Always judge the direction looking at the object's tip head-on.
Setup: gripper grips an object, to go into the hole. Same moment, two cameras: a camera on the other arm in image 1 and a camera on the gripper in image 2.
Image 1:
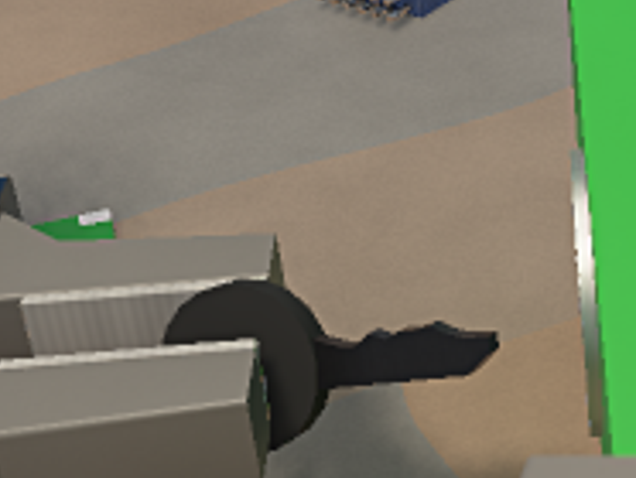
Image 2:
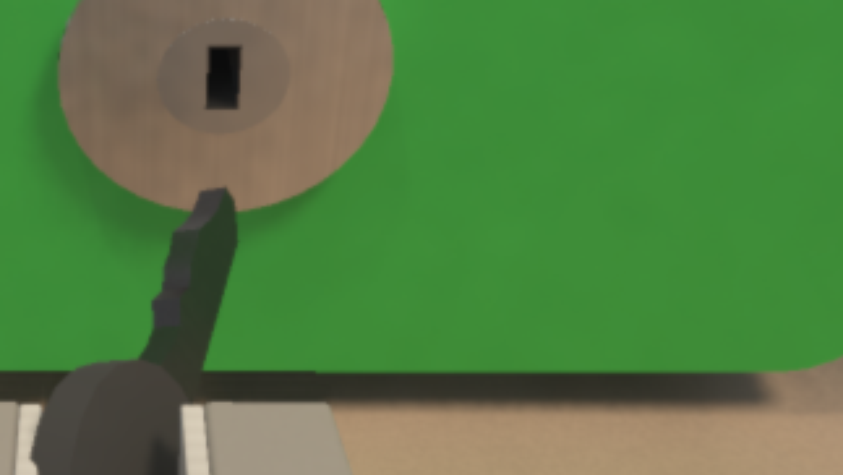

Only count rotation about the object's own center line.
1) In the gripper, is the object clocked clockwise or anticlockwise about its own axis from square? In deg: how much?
clockwise, 29 degrees
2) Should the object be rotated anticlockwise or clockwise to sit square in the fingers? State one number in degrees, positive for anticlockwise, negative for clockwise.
29
